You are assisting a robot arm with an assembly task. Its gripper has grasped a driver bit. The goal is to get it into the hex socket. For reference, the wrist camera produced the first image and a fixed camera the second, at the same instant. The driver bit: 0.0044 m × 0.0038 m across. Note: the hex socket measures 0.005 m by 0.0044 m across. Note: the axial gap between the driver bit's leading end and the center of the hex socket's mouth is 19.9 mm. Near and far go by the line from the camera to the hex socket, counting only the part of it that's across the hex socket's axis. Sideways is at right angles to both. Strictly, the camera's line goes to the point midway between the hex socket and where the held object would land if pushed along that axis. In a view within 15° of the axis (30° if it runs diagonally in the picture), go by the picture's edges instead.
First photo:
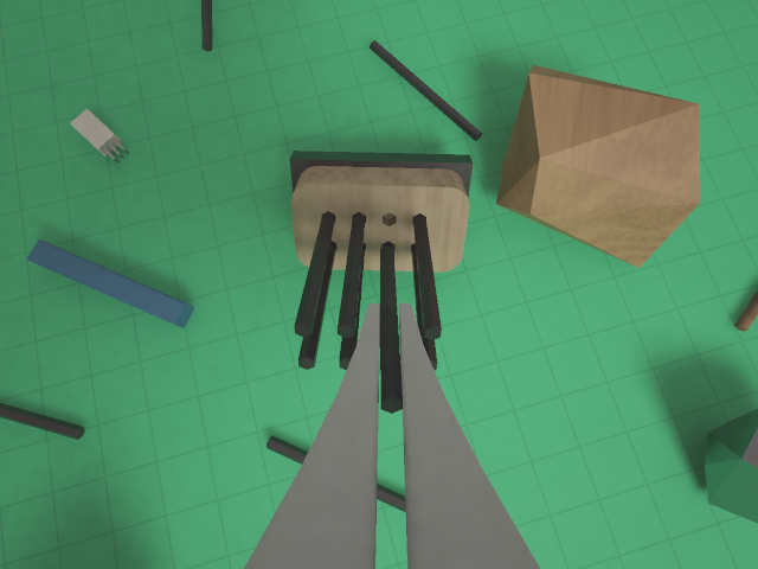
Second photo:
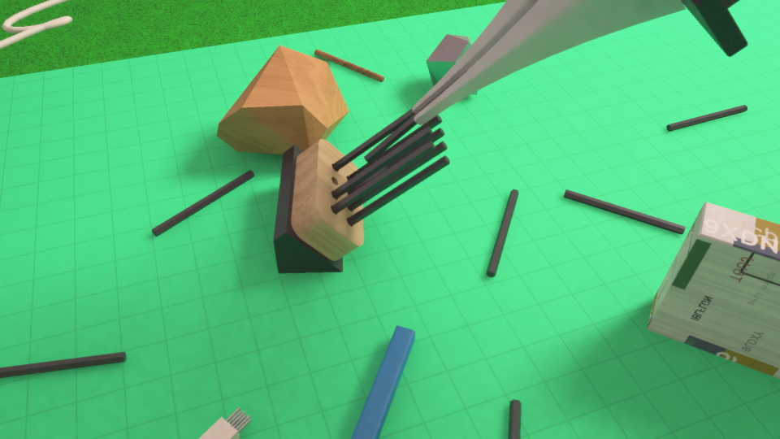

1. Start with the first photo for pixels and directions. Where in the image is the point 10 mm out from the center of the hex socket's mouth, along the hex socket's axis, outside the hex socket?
(389, 235)
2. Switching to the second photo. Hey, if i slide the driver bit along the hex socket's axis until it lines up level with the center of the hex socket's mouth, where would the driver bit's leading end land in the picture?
(334, 182)
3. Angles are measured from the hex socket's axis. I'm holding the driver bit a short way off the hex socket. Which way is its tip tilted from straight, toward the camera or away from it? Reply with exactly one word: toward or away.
away
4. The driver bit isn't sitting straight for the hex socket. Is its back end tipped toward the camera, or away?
Toward
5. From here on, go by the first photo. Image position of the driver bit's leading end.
(386, 251)
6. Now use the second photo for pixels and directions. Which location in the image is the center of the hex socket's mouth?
(334, 181)
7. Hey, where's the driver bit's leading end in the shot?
(367, 159)
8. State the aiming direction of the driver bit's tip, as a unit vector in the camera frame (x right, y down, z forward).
[-0.71, 0.53, 0.46]
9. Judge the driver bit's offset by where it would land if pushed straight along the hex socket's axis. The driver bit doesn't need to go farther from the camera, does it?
Yes, it does.
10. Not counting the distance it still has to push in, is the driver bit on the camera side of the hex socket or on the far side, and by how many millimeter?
On the camera side, 0.6 mm.
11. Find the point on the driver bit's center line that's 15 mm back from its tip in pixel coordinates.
(390, 140)
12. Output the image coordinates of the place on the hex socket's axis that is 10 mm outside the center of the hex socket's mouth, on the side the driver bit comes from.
(350, 170)
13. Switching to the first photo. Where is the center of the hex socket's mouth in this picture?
(389, 219)
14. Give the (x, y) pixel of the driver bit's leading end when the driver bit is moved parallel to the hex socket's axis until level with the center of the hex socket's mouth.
(387, 219)
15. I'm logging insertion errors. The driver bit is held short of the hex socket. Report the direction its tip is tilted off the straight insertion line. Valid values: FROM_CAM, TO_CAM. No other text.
FROM_CAM
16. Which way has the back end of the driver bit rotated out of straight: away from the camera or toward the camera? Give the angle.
Toward the camera, 5°
